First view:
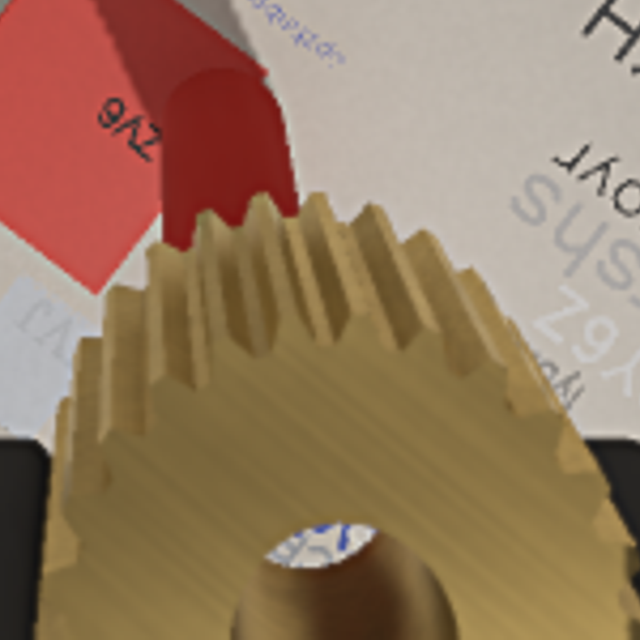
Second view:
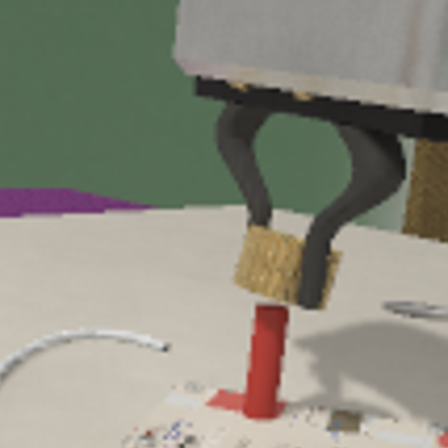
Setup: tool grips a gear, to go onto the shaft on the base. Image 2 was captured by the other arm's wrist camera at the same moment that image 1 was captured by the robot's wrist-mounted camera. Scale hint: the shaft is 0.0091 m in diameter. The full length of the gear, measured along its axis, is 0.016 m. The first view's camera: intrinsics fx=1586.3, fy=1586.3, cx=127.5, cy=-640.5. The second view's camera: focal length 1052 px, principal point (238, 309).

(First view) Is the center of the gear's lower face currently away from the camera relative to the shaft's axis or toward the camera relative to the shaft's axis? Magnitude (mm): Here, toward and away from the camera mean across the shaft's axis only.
0 mm
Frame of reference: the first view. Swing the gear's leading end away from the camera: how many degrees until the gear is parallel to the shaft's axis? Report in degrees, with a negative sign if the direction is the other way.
-11
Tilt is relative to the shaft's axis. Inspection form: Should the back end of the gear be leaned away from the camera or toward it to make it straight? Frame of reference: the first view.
The back end should be leaned 11° away from the camera.
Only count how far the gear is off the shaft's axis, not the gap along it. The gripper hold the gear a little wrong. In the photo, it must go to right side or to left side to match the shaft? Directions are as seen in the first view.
Left side
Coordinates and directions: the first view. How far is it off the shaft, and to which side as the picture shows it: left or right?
2 mm to the right
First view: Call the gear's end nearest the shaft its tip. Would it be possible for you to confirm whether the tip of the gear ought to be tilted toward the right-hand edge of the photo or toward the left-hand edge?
It ought to be tilted toward the right-hand edge.
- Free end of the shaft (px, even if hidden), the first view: (250, 413)
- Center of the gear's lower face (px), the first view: (303, 462)
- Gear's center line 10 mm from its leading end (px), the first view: (327, 573)
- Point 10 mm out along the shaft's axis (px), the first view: (265, 555)
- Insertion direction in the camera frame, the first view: [0.01, -0.01, 1.00]
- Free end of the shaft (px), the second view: (272, 306)
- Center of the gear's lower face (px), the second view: (278, 295)
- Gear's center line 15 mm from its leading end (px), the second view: (295, 241)
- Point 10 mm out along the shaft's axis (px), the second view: (277, 270)
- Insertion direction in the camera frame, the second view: [-0.12, 0.97, 0.22]
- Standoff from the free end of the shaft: 4 mm
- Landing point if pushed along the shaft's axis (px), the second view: (277, 308)
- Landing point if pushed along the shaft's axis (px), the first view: (296, 414)
